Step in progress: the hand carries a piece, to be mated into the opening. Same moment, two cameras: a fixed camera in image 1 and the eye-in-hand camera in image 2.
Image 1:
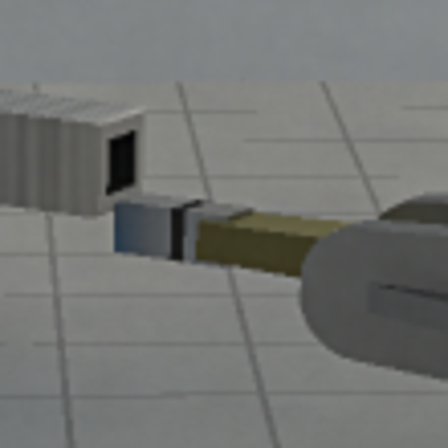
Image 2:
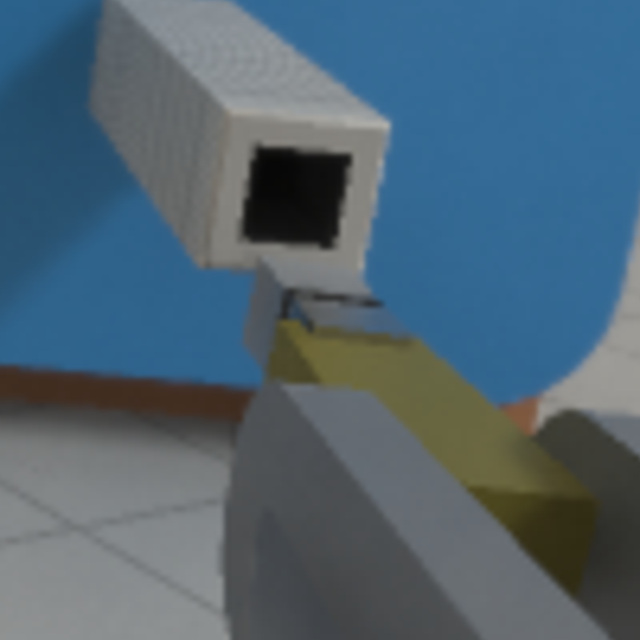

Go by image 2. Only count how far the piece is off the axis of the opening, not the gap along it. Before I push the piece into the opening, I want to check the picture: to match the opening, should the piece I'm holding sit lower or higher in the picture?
higher
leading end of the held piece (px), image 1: (126, 222)
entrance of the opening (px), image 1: (121, 162)
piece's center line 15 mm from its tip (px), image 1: (249, 239)
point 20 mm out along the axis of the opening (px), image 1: (287, 184)
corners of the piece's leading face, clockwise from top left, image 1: (114, 200), (140, 192), (139, 243), (112, 252)
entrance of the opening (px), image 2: (294, 197)
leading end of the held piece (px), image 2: (293, 302)
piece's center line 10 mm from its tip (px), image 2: (335, 355)
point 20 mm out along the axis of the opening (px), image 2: (388, 295)
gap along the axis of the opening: 0.2 mm
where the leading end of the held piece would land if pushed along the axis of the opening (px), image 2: (292, 301)
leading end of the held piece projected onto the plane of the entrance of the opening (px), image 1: (125, 221)
